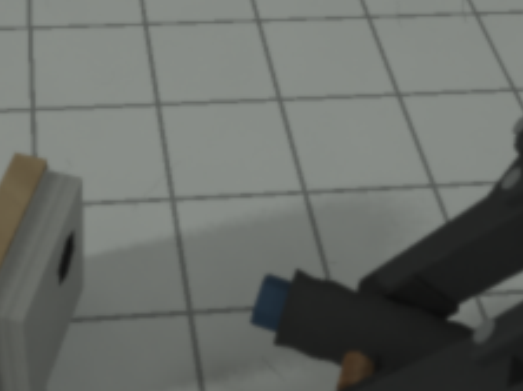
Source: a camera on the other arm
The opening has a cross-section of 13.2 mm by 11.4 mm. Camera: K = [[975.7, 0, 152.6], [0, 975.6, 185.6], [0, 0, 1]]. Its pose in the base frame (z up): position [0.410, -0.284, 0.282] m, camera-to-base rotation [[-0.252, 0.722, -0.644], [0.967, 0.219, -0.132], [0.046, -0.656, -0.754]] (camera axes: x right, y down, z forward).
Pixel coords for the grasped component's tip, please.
(257, 298)

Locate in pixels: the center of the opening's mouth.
(66, 257)

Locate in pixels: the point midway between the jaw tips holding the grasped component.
(360, 370)

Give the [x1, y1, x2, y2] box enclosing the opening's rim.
[58, 229, 74, 285]

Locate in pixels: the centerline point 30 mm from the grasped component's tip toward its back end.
(397, 345)

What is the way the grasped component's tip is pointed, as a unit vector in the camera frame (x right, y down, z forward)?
[-0.93, -0.30, 0.20]

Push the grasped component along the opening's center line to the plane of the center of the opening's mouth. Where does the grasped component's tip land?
(66, 252)

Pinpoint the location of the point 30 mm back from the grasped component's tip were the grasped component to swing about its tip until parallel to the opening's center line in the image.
(400, 332)

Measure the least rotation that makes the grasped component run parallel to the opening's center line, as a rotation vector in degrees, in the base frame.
[0, 0, 6]

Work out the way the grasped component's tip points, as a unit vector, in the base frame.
[-0.11, -0.99, 0.01]

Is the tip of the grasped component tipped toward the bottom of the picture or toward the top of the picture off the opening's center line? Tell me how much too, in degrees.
up, 5 degrees

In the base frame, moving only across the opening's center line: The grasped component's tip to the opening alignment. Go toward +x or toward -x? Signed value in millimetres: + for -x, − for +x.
0.1

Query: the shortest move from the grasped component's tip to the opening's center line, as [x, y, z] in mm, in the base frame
[-0.1, 0.0, -2.0]

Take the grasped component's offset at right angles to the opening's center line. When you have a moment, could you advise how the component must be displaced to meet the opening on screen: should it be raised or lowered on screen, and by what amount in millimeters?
Lowered, 1.1 mm

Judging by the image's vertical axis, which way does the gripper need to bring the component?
Down

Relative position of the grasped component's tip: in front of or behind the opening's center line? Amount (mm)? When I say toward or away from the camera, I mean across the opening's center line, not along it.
Hard to tell from this view: probably between 8.0 mm in front and 4.0 mm behind. A closer look or another angle would help.

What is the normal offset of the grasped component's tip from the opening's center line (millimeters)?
2.0 mm
